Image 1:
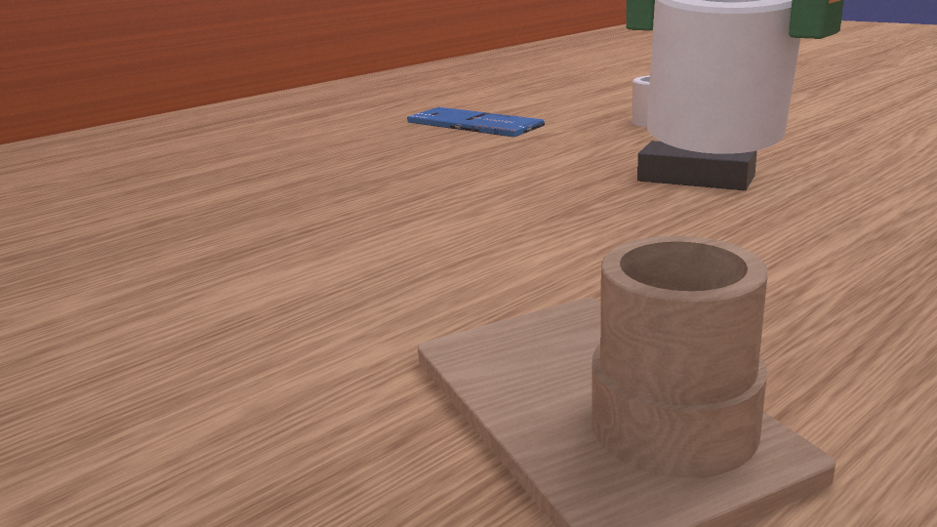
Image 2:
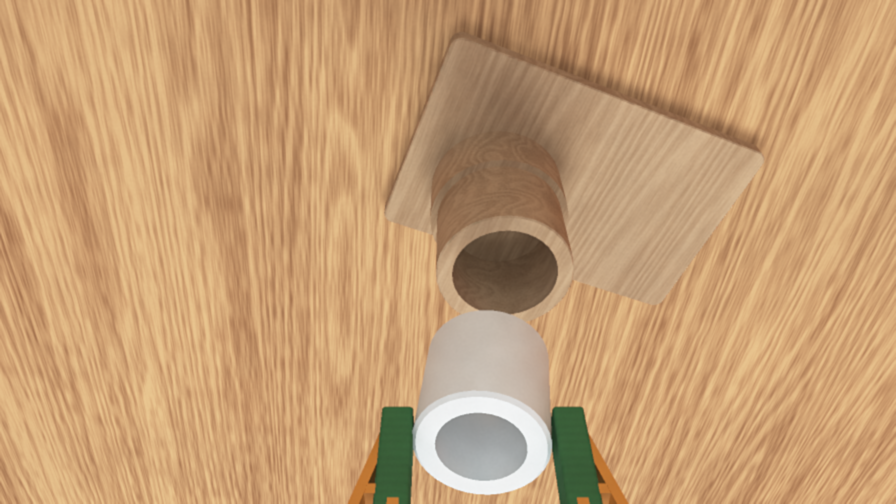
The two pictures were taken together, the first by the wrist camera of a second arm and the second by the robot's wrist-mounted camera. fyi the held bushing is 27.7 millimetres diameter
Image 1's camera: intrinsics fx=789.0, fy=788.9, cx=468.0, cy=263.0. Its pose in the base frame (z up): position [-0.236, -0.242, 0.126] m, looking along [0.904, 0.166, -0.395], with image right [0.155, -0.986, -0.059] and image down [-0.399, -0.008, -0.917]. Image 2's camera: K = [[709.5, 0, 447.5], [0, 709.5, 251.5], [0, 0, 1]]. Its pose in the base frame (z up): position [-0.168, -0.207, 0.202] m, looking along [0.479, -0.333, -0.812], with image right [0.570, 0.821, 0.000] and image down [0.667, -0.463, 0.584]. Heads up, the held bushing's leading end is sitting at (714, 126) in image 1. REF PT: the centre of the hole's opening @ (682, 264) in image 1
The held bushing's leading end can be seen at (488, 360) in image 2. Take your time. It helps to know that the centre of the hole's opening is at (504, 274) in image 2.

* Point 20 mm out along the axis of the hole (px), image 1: (686, 181)
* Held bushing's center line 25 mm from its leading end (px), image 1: (728, 4)
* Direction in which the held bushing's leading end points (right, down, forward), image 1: [0.06, 0.85, 0.52]
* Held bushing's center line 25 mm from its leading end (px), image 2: (481, 438)
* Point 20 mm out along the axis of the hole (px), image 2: (510, 324)
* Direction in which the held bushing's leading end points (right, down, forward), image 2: [0.10, -0.49, 0.86]
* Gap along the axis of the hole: 33.2 mm
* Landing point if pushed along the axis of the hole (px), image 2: (482, 272)
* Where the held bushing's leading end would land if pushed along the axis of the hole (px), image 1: (705, 271)

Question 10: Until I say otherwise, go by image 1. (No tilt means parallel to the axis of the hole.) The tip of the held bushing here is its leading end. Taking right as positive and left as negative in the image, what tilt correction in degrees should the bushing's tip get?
2°

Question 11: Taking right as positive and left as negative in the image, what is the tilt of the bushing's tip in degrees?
-2°

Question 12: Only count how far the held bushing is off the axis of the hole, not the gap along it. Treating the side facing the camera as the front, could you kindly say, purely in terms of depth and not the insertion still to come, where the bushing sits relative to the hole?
In front of it

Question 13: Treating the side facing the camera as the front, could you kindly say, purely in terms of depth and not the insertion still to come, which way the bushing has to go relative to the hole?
Toward the back

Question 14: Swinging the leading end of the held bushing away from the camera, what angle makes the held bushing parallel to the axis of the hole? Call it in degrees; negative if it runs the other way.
-8

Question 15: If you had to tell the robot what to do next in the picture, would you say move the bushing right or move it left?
I'd say move it left.

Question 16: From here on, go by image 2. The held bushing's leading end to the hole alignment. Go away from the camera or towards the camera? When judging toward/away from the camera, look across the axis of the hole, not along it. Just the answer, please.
Away

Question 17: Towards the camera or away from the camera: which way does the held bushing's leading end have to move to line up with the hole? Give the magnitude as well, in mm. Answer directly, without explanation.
Away, 1.3 mm
